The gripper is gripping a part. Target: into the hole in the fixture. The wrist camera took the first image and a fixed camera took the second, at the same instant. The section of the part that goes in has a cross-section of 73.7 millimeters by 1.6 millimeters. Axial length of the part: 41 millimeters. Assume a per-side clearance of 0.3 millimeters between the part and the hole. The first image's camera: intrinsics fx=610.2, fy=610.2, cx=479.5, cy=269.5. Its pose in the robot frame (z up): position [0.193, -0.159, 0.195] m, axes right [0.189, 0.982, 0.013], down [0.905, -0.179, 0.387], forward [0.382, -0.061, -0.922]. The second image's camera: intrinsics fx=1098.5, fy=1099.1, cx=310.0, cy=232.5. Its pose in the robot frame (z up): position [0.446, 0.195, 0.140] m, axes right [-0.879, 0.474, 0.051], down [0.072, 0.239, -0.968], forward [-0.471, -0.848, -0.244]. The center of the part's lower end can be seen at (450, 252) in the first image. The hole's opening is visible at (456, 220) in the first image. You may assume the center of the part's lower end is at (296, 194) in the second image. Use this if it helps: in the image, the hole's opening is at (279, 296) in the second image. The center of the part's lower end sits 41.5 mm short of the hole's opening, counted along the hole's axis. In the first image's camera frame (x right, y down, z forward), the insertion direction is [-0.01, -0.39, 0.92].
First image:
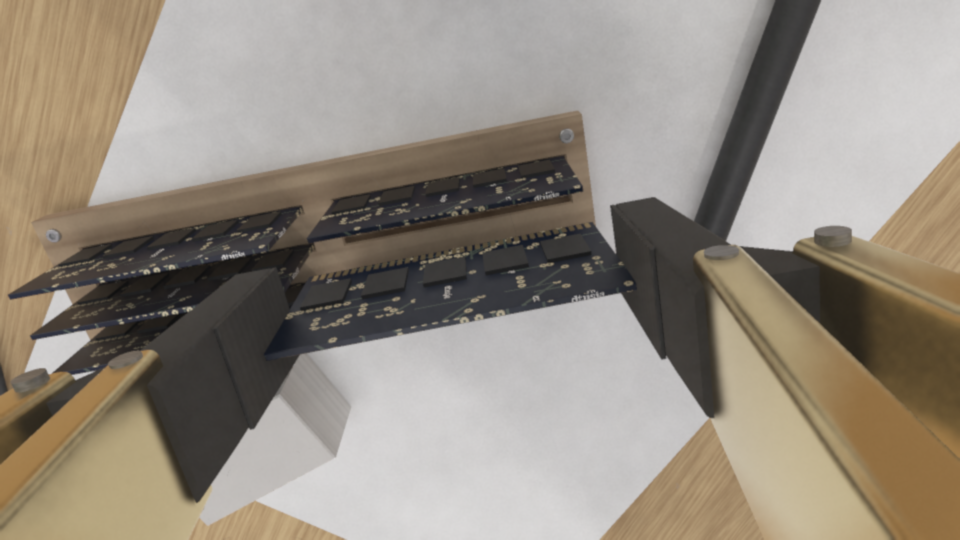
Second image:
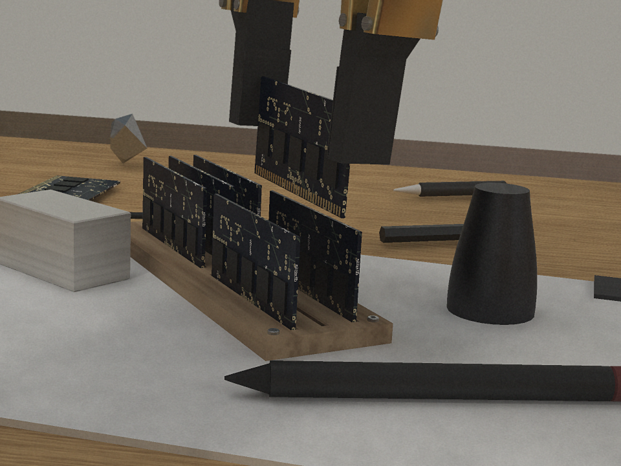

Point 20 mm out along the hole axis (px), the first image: (454, 241)
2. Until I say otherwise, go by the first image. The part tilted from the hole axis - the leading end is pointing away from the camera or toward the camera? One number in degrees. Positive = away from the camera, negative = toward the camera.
1.6
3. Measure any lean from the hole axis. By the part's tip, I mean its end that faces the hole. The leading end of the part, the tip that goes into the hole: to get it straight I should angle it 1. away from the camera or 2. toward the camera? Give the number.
2
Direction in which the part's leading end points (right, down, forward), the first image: [-0.04, -0.36, 0.93]
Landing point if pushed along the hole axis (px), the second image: (291, 295)
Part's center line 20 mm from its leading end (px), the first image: (449, 281)
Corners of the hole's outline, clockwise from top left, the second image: (239, 272), (244, 271), (326, 324), (321, 324)
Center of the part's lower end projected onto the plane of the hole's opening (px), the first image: (454, 205)
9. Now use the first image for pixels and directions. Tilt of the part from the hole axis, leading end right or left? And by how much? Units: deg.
1.3° left
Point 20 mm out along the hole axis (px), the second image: (282, 248)
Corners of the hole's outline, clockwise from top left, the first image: (346, 237), (567, 196), (567, 202), (348, 243)
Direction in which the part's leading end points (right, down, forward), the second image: [-0.08, 0.96, 0.26]
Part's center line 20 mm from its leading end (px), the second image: (300, 144)
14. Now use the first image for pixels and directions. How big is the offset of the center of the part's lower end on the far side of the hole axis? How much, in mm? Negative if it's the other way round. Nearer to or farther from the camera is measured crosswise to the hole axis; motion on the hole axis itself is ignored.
-4.9
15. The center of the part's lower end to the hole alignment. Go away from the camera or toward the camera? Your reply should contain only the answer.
Away
